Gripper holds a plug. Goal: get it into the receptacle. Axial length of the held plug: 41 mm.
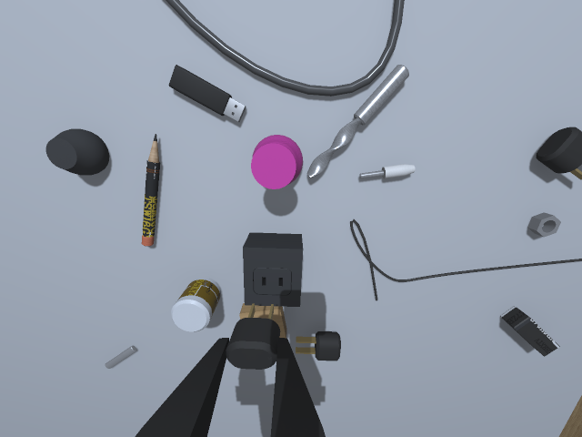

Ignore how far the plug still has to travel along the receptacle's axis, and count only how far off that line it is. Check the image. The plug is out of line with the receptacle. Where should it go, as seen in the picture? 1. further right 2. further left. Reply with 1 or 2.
1
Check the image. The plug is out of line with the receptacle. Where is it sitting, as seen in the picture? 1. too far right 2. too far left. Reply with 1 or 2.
2
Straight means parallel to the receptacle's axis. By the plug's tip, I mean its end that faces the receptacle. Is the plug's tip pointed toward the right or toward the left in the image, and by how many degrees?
Toward the right, 2°
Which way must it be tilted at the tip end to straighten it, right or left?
left
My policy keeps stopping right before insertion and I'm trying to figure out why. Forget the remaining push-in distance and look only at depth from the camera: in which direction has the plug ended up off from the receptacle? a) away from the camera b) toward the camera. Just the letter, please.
a
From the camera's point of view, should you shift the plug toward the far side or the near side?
The near side
